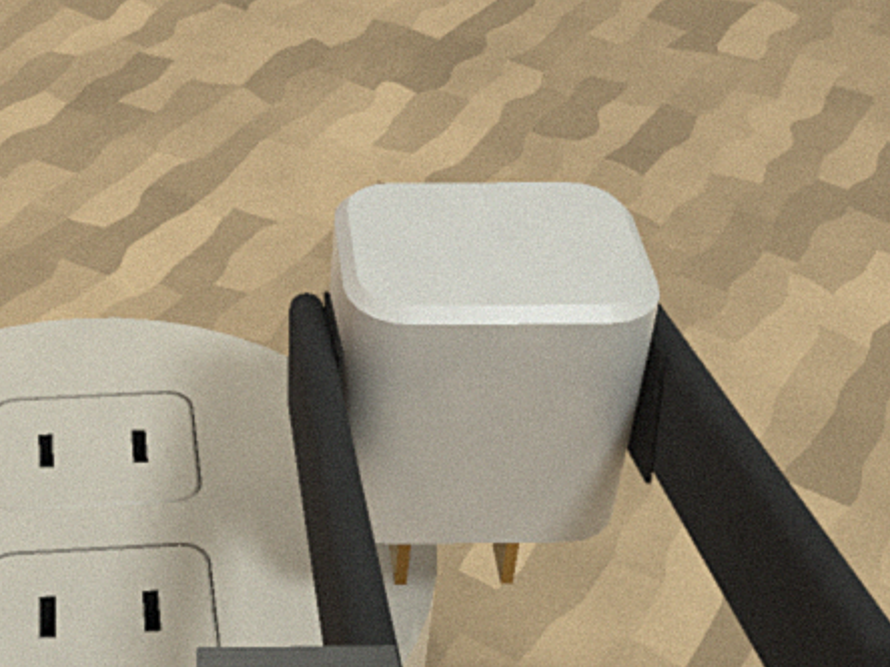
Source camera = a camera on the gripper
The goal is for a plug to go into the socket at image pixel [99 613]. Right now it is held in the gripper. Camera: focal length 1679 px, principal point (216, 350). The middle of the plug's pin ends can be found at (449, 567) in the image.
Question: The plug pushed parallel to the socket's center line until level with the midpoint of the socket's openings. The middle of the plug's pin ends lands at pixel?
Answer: (444, 603)

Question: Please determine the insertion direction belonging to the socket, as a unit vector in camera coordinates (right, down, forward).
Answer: [-0.01, 0.78, 0.62]

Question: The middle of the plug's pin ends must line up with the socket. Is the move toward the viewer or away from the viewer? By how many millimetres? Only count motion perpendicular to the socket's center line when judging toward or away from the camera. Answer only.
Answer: toward, 4 mm

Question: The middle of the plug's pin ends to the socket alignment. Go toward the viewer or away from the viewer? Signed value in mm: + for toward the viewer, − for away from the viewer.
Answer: 4

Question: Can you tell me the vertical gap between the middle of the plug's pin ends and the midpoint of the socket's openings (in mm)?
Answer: 6 mm

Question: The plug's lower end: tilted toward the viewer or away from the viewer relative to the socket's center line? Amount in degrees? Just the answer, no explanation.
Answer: 0°

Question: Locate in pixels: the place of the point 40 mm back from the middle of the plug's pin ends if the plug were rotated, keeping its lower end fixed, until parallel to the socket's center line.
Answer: (485, 302)

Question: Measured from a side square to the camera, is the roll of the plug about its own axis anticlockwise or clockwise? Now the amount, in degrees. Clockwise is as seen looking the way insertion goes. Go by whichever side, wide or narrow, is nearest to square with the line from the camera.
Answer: anticlockwise, 13°

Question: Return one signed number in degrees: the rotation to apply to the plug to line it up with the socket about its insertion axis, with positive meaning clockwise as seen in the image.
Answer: -4

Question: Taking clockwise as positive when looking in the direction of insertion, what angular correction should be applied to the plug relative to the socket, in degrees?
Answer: -4°

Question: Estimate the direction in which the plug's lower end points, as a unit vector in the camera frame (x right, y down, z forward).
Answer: [-0.01, 0.78, 0.62]
